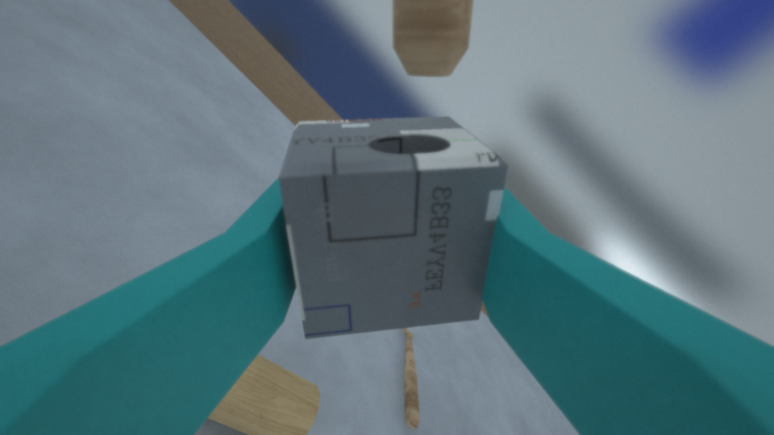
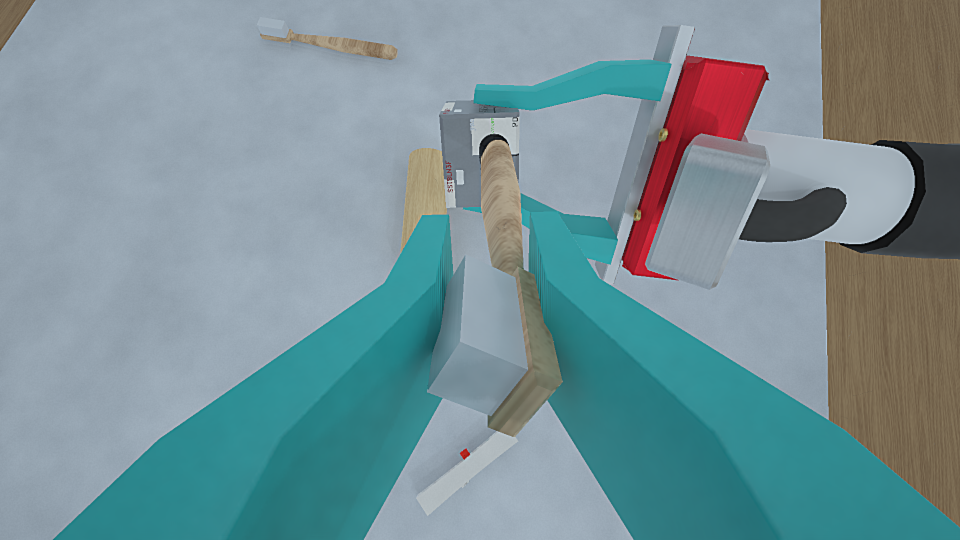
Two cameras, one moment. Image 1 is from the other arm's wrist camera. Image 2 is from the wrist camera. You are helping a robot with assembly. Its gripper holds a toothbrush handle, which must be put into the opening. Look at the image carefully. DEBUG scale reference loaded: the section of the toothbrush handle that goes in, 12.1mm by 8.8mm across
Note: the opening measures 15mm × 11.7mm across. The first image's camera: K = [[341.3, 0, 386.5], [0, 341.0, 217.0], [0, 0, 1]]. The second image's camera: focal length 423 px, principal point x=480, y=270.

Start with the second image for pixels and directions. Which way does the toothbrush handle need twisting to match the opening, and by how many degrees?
Counterclockwise, 30°

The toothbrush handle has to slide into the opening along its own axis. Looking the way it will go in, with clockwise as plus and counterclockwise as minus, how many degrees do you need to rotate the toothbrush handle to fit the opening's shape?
-30°
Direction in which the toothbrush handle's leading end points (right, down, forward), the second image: [0.00, -0.50, 0.86]
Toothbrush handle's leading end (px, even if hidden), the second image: x=495, y=153
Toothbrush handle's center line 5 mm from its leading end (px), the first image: x=430, y=40

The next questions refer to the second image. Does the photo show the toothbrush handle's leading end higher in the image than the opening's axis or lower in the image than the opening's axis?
Higher

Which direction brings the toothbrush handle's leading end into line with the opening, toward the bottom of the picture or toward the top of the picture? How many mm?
2.9 mm down
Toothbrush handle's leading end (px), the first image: x=428, y=74
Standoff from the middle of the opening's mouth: 11.5 mm
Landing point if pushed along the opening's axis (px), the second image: x=494, y=146
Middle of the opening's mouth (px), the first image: x=409, y=143

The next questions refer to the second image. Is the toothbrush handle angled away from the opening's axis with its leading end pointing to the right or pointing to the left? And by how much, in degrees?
1 deg left
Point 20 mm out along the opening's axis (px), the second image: x=495, y=168

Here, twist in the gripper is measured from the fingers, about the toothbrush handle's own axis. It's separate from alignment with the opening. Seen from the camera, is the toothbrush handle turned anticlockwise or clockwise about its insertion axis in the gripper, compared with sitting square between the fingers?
Clockwise

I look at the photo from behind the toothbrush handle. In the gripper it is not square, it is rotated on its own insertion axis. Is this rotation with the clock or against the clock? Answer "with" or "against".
with
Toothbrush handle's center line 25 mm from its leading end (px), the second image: x=497, y=175
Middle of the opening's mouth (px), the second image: x=494, y=153
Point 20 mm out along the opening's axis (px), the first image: x=413, y=14
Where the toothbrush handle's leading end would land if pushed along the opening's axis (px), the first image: x=424, y=142

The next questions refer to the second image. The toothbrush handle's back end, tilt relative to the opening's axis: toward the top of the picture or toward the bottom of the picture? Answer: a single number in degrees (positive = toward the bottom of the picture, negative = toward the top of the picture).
1
